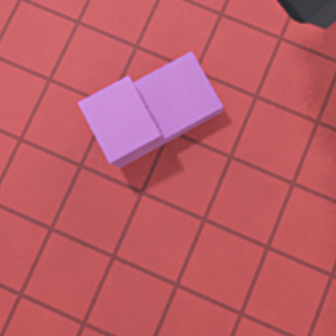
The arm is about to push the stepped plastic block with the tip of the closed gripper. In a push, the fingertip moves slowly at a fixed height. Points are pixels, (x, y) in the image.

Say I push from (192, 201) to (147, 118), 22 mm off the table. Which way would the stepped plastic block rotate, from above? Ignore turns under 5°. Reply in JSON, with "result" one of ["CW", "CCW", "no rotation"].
{"result": "no rotation"}
